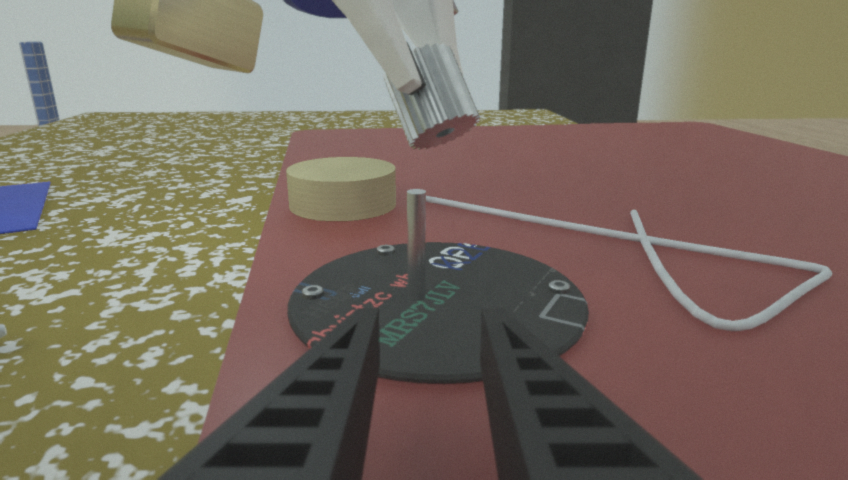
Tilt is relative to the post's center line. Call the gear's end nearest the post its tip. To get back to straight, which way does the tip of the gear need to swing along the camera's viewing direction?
Away from the camera

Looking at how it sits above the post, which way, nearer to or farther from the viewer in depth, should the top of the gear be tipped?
Toward the viewer

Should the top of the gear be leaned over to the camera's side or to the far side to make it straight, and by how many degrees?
To the camera's side, 28 degrees.

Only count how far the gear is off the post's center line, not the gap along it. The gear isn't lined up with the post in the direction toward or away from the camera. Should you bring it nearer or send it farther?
Nearer

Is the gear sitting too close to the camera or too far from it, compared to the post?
Too far

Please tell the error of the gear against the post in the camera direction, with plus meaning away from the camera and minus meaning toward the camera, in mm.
+4.7 mm

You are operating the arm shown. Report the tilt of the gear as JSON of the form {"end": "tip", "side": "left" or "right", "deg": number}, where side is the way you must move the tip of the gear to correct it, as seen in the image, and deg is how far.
{"end": "tip", "side": "left", "deg": 22}

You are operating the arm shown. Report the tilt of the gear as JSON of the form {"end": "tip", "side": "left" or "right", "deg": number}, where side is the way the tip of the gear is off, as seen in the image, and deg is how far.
{"end": "tip", "side": "right", "deg": 22}

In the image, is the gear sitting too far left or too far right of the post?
Right
